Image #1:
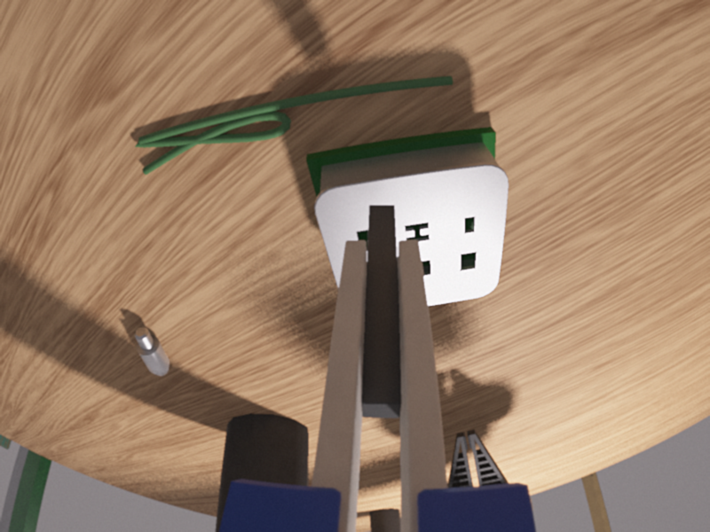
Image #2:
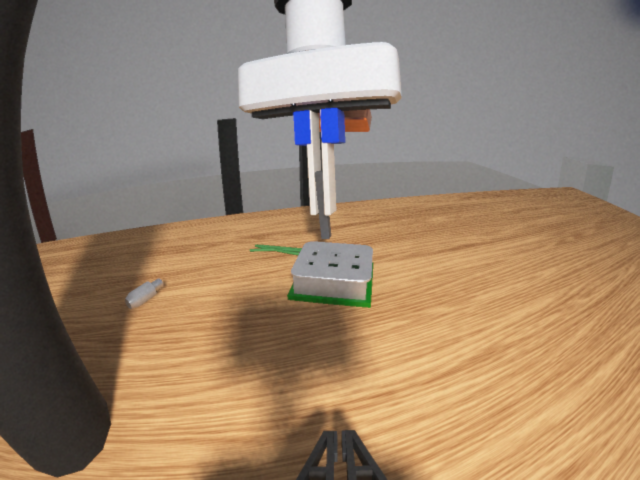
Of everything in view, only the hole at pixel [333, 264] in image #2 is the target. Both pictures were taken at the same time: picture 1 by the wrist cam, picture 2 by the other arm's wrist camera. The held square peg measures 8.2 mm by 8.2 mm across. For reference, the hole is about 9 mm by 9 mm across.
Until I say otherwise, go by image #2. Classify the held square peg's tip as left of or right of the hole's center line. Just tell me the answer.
Left
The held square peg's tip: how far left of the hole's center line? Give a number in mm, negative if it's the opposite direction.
6.4
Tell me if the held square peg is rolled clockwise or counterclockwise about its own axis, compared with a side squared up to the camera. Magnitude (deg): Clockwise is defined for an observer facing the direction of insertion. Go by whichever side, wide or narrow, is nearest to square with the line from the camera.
Hard to tell from this view: somewhere between 33 degrees clockwise and 18 degrees counterclockwise. I'd look again from closer, or from another side.
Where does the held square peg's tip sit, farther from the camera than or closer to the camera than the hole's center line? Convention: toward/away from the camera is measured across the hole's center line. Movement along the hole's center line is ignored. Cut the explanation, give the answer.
Farther
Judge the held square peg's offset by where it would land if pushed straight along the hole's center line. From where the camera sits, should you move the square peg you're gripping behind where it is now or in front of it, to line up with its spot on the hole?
In front
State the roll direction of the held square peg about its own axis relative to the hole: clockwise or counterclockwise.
Clockwise
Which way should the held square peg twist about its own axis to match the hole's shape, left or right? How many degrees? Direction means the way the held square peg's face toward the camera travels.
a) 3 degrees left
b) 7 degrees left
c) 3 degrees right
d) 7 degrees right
d
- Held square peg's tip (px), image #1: x=381, y=214
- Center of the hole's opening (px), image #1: x=420, y=269
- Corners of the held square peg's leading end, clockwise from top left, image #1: x=368, y=204, x=394, y=204, x=394, y=224, x=369, y=224
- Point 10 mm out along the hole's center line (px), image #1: x=424, y=287
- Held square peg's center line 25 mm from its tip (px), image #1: x=382, y=270
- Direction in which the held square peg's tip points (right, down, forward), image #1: [0.05, -0.72, 0.70]
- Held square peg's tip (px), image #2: x=326, y=237
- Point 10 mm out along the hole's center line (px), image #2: x=333, y=254
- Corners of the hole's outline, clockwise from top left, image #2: x=328, y=261, x=338, y=262, x=337, y=267, x=327, y=266
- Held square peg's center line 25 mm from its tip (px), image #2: x=324, y=213
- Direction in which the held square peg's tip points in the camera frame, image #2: [0.10, 0.90, 0.42]
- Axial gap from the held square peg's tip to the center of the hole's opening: 8.8 mm
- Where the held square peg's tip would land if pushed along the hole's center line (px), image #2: x=326, y=245
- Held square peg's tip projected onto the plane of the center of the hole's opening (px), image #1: x=379, y=199
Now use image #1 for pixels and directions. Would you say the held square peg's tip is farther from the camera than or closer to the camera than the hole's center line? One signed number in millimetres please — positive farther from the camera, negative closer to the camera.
-37.2
